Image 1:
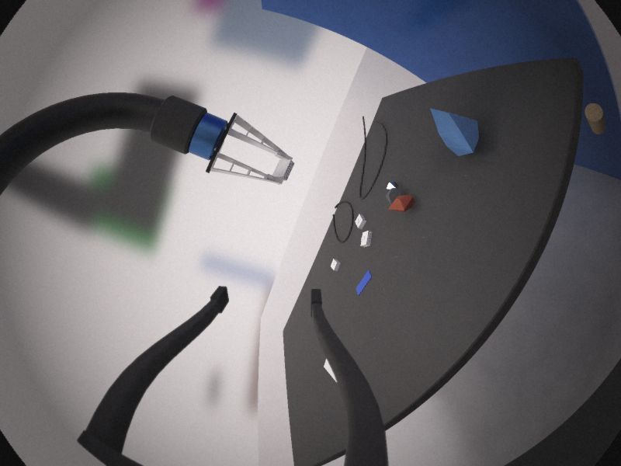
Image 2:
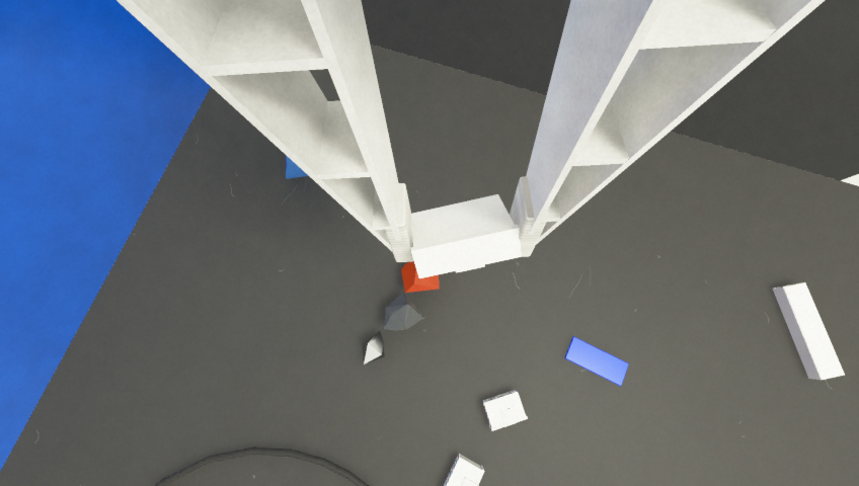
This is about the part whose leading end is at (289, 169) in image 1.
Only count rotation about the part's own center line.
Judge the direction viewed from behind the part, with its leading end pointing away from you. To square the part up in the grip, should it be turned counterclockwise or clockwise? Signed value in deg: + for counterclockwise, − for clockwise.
-8
